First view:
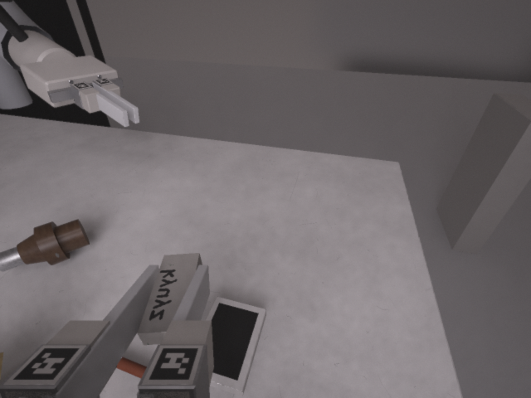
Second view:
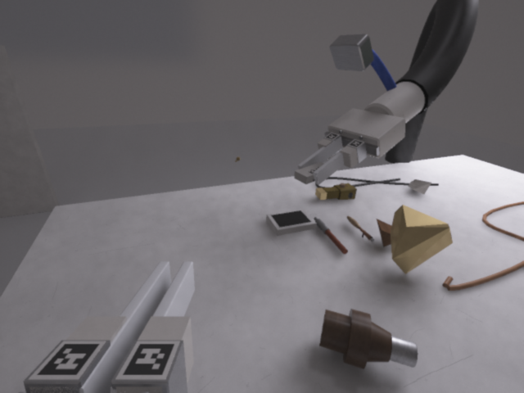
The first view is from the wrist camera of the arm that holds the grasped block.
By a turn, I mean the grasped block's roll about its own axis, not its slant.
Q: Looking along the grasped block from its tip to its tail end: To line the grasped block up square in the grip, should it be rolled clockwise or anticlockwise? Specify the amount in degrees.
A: Anticlockwise, 2.5°
